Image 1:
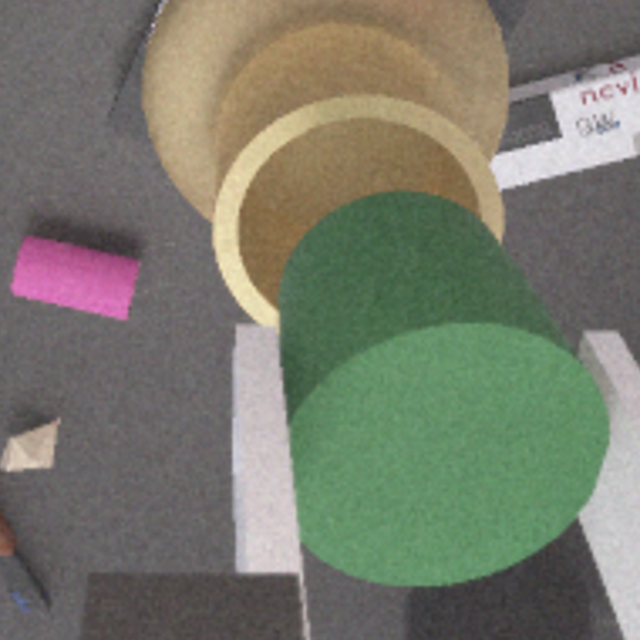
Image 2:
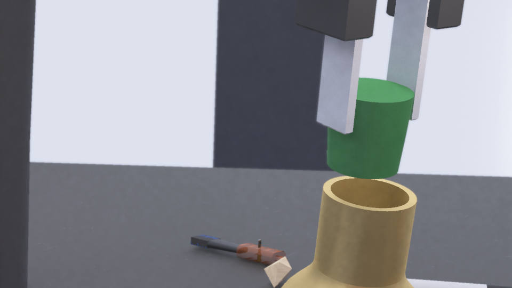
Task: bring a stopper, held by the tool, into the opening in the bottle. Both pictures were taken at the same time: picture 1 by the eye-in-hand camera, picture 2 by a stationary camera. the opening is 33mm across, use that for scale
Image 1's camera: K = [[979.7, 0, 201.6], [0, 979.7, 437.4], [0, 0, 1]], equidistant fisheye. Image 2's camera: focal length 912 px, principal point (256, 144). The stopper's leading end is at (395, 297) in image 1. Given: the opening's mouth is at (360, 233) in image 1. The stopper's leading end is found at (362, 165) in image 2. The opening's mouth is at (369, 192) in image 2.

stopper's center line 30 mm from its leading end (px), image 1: (441, 451)
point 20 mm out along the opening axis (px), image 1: (377, 312)
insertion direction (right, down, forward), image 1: [0.04, -0.63, 0.77]
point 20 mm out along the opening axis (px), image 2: (376, 147)
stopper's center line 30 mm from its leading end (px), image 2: (370, 96)
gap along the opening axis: 11.7 mm
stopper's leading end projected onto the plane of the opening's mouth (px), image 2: (359, 191)
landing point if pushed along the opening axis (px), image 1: (384, 253)
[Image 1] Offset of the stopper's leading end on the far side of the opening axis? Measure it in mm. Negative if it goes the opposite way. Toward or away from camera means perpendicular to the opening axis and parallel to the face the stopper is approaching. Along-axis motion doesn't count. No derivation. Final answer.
3.8
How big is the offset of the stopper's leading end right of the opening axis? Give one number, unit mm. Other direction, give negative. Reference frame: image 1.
2.5
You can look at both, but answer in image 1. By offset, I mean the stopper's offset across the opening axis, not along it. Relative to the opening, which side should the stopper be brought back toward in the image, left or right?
Left
